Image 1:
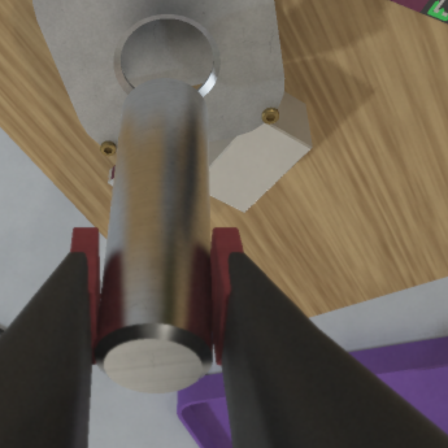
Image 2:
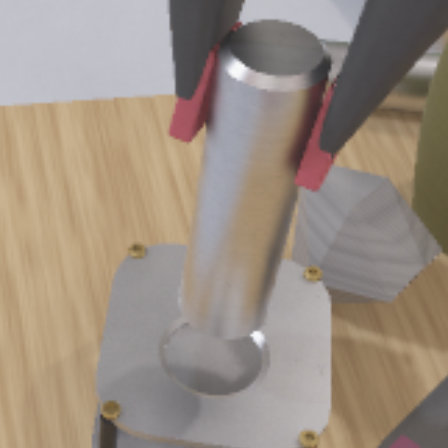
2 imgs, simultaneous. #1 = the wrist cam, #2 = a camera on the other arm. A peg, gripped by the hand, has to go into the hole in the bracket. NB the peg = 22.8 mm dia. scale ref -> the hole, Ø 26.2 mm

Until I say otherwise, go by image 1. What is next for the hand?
It's lined up and straight, so guide it straight in.
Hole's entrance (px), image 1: (166, 64)
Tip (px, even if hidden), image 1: (164, 111)
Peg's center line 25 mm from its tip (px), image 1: (161, 174)
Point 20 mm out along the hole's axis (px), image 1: (164, 108)
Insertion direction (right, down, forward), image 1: [0.06, -0.79, 0.61]
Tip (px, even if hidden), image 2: (222, 309)
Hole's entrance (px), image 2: (214, 352)
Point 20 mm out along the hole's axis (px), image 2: (223, 305)
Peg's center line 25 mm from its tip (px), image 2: (236, 241)
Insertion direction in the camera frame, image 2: [-0.01, 0.65, 0.76]
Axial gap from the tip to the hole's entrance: 19.8 mm
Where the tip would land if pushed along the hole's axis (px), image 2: (212, 356)
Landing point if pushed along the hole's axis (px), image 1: (166, 68)
